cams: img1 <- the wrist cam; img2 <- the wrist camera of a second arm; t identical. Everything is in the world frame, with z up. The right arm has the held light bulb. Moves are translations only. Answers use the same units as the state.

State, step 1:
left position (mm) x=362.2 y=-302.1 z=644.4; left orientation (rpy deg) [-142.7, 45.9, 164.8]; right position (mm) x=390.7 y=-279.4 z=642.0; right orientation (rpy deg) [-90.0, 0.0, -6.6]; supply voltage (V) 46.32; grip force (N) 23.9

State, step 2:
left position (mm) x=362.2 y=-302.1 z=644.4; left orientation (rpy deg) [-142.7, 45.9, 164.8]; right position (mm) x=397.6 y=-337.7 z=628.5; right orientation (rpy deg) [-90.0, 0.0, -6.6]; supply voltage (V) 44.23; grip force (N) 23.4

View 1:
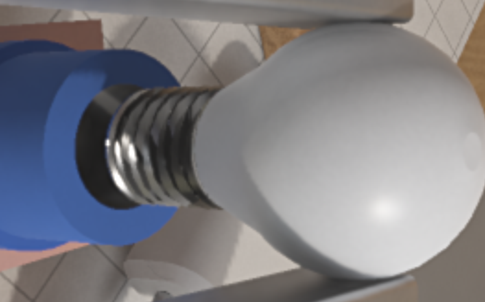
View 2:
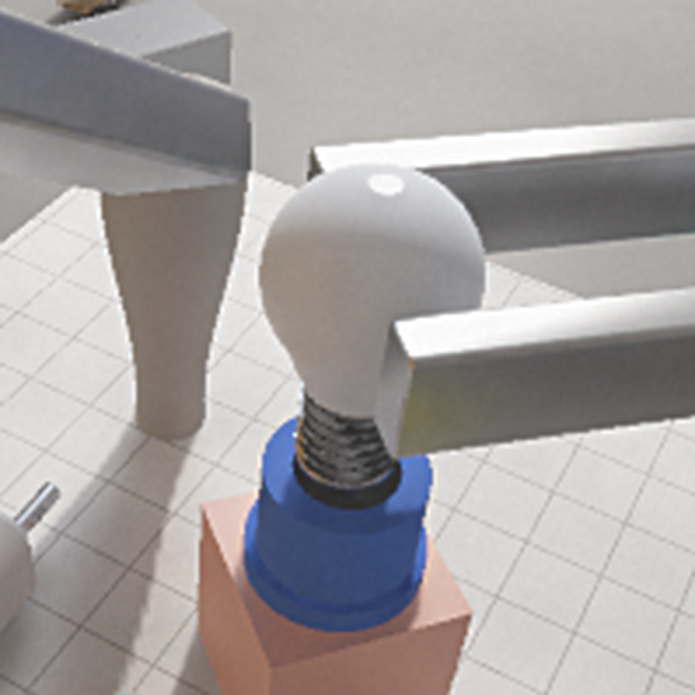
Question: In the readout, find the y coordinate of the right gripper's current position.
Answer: -337.7

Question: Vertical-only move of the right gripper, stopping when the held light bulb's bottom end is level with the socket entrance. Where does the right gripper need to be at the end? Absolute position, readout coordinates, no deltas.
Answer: x=397.6 y=-337.7 z=624.9
